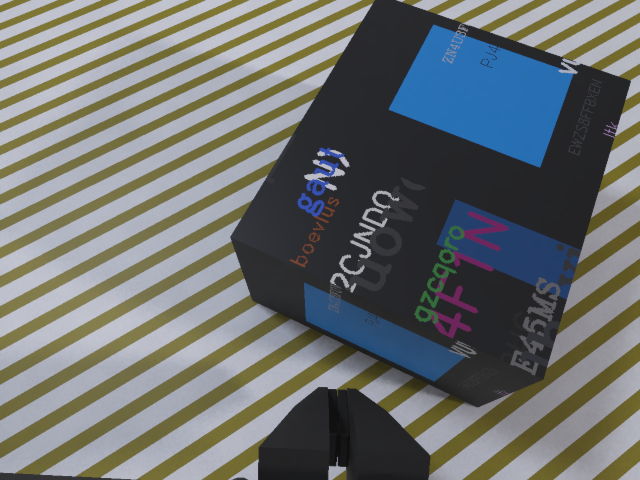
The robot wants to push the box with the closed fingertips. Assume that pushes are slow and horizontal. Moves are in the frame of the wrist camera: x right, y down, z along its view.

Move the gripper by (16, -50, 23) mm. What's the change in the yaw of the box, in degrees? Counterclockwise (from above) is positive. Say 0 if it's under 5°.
-8

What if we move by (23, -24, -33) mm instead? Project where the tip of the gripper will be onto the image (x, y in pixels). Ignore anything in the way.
(454, 335)

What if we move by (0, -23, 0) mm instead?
(336, 318)

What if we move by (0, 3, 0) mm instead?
(336, 412)
